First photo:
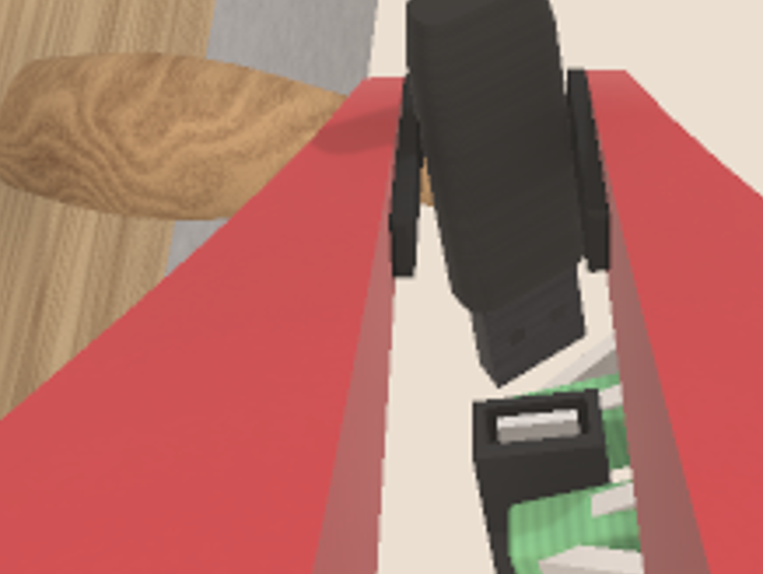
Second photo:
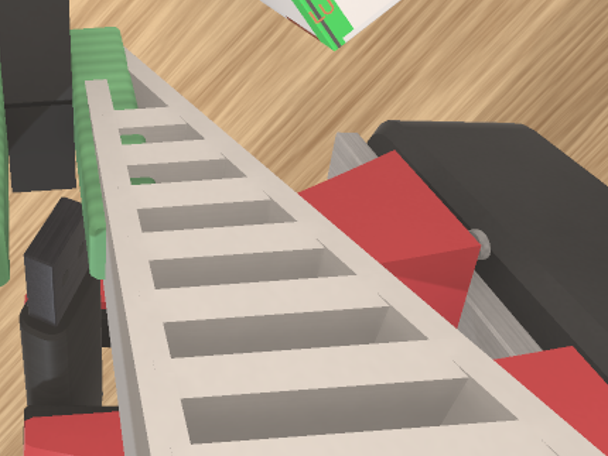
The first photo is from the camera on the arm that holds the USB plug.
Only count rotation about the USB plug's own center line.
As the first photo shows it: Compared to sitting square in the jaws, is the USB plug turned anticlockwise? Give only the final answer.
Yes
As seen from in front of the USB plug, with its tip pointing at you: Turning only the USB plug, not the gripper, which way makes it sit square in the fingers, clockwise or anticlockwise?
Anticlockwise
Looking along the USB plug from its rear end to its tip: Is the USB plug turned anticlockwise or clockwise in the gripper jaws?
Anticlockwise
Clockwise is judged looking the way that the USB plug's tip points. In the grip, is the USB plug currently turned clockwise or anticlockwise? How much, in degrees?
Anticlockwise, 29 degrees
